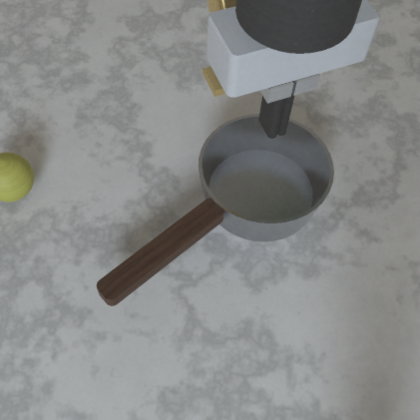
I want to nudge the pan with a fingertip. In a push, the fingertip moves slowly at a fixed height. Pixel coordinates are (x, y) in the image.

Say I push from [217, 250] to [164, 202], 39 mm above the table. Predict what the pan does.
It slides, and turns clockwise by about 30° (seen from above).
